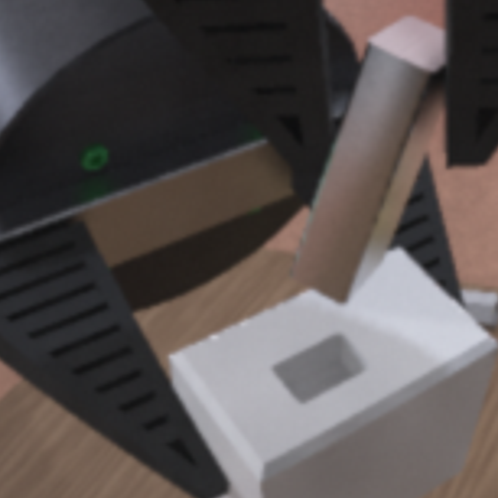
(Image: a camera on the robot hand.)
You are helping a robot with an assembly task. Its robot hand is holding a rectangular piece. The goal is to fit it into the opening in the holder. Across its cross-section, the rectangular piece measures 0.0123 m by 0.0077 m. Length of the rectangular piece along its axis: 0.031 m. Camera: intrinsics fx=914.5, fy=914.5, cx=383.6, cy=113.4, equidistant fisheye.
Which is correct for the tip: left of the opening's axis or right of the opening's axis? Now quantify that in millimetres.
1.2 mm right
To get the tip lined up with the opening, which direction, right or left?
left
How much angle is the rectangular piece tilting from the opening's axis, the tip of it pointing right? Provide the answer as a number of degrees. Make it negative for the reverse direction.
-13
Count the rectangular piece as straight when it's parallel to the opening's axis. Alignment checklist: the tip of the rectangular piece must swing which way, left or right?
right
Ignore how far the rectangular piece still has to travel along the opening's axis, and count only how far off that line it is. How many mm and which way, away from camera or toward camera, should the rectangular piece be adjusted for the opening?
3.8 mm away from the camera.
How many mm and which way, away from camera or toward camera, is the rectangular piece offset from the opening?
3.8 mm toward the camera.
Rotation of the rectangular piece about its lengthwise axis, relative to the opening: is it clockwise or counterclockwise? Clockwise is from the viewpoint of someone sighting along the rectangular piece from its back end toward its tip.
counterclockwise
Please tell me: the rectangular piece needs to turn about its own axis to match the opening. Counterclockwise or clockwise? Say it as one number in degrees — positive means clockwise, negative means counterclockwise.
27
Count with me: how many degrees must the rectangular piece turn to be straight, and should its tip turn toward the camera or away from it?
9 degrees, away from the camera.
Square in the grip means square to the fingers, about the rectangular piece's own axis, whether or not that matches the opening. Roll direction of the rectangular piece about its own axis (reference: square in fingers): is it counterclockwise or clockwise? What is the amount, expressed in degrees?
25° clockwise
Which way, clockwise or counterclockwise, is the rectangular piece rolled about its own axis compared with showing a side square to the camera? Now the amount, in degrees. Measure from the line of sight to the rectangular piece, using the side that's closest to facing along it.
14° clockwise
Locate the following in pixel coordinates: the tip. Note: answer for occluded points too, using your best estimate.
(337, 267)
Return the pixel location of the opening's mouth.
(321, 367)
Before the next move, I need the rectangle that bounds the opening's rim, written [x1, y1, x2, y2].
[269, 331, 372, 405]
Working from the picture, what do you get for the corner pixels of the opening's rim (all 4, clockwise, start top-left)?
(269, 367), (340, 331), (372, 366), (300, 405)
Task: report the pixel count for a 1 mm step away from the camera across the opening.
5.5
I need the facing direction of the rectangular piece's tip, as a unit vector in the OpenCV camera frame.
[-0.30, 0.85, 0.44]
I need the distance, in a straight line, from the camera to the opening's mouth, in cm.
13.4 cm
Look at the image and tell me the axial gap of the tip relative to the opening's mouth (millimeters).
25.4
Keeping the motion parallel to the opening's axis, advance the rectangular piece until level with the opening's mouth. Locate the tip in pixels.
(328, 389)
